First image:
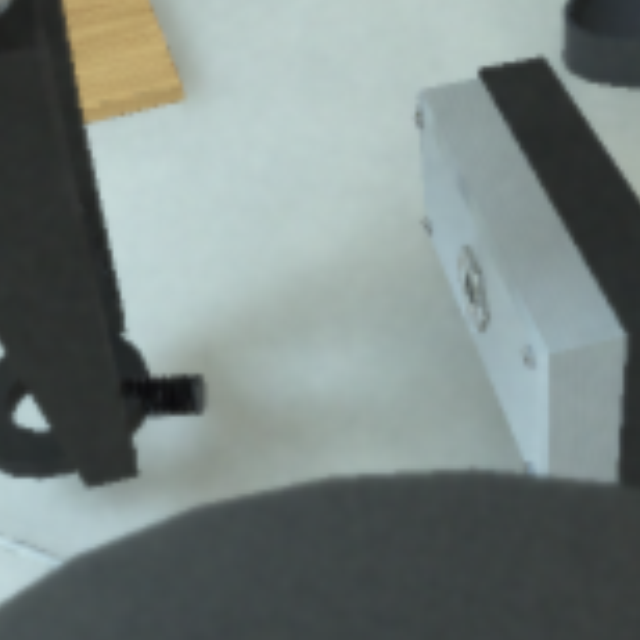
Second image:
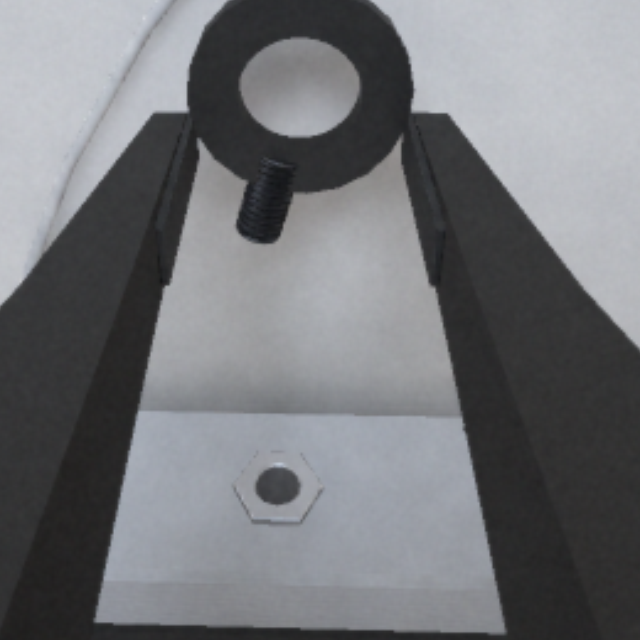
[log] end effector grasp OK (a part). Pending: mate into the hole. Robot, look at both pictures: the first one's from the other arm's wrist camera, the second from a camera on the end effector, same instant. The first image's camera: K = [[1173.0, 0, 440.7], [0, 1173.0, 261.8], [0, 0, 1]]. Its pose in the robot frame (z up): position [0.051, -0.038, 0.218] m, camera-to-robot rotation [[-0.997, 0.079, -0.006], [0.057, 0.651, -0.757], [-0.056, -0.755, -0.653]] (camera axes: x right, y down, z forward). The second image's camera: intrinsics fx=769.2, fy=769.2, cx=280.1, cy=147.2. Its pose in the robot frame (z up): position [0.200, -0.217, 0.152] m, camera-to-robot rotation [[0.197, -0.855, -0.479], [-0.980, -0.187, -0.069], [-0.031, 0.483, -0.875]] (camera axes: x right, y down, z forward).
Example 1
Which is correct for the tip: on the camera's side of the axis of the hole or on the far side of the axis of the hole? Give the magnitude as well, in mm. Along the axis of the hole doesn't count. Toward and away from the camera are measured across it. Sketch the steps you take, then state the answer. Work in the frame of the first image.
The first image: tip at [201, 394], hole at [468, 290]
The second image: tip at [257, 230], hole at [277, 483]
Let g be the gap along the axis, d the offset away from the first image's camera, and s the offset downward in the first image
s ≈ 9.9 mm
In the first image it looks 65.7 mm out along the axis: 0.98 g + 0.18 d = 65.7
In the second image it looks -3.3 mm across the axis (right is positive): 0.75 d - 0.66 s = -3.3
Solving: g = 66.2 mm, d = 4.3 mm
Answer: far side, 4.3 mm
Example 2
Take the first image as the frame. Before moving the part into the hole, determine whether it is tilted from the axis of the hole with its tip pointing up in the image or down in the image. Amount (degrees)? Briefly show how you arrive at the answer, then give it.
Tip at [201, 394]
30 mm back along its center line: [73, 400]
If it were straight, that would be at [69, 424]
The difference has a component of 22.9 px up in the image
At about 4.35 px/mm, that's 22.9 / 4.35 = 5.3 mm
Its rear end leans asin(5.3 / 30) = 10° that way, so its tip points down in the image
Answer: down, 10°
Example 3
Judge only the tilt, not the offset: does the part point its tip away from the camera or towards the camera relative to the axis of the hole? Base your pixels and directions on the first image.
towards
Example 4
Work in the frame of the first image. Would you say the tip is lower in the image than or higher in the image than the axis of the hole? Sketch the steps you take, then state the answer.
Tip at [201, 394], hole at [468, 290]
Gap along the axis ≈ 66.1 mm
Pushed straight in, it lands at [474, 331]
Its miss has a component of 41.2 px down in the image
Scale that way ≈ 4.18 px/mm
Offset = 41.2 / 4.18 = 9.9 mm
Answer: lower
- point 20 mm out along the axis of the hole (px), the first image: [386, 308]
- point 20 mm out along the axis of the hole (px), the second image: [276, 424]
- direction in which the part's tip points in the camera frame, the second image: [-0.25, 0.85, 0.47]
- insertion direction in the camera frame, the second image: [0.01, 0.88, 0.48]
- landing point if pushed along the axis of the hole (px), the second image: [264, 448]
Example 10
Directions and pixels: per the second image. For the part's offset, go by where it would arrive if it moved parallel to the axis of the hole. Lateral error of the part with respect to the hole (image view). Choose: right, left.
Left
